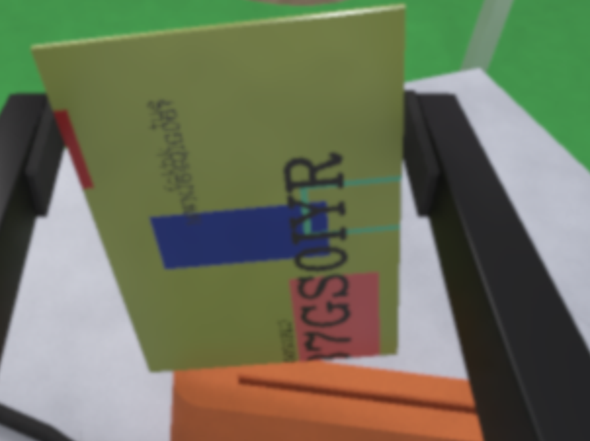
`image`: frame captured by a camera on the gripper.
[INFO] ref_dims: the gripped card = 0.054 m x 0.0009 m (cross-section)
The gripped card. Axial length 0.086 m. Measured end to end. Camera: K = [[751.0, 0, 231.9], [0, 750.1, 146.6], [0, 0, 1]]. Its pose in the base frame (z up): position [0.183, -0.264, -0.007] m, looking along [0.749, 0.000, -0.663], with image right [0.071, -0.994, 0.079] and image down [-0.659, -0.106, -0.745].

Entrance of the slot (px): (362, 395)
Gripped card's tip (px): (272, 362)
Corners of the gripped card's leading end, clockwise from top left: (156, 369), (390, 352), (391, 355), (156, 373)
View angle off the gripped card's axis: 33 degrees
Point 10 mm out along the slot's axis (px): (371, 370)
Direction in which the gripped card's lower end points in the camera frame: [0.13, 0.75, 0.65]
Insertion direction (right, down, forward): [-0.08, 0.74, 0.66]
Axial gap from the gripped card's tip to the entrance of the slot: 6 mm
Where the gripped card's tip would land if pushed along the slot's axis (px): (269, 377)
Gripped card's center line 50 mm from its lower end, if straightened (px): (305, 203)
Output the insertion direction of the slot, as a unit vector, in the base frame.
[0.00, 0.00, -1.00]
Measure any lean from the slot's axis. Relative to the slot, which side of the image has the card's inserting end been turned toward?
Right
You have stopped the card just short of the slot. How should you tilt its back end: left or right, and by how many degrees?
Right, 12°
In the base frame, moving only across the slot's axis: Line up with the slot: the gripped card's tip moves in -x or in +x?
-x
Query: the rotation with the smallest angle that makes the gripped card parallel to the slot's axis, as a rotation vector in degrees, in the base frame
[12, 0, 0]
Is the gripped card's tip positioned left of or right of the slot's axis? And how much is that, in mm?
Left, 21 mm
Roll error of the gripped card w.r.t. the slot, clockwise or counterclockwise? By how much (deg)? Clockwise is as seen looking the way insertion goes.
Counterclockwise, 5 degrees
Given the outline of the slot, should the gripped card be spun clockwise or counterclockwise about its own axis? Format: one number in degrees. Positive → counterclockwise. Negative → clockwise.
-5
